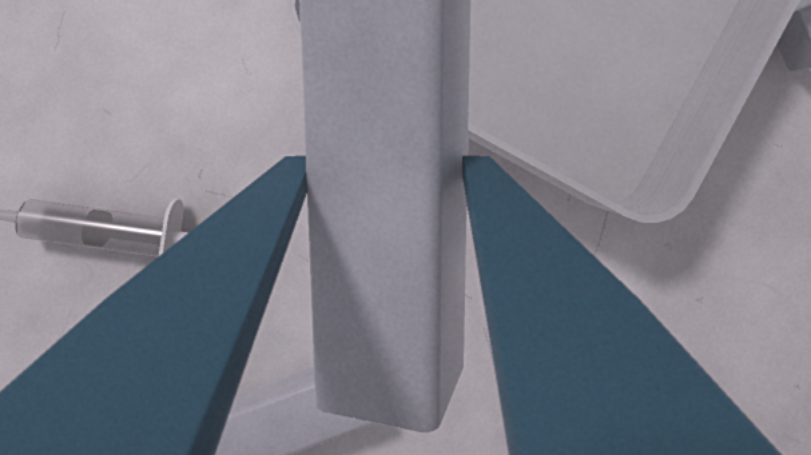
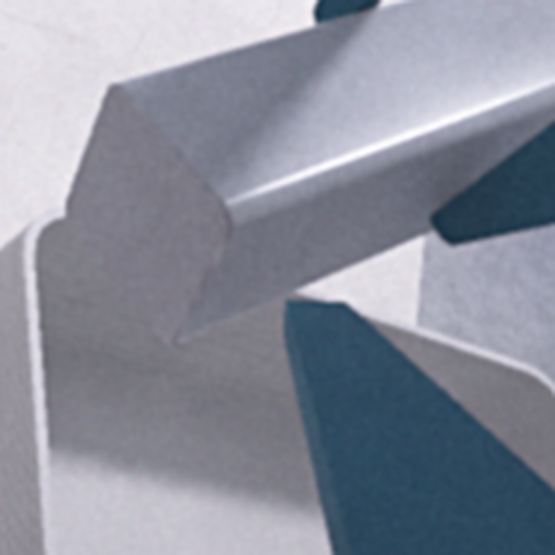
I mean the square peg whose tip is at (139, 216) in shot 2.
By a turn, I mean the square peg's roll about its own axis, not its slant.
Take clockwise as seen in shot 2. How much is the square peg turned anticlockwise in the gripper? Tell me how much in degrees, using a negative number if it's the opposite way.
17.1
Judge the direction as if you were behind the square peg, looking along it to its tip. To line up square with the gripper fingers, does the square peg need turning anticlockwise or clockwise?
Anticlockwise
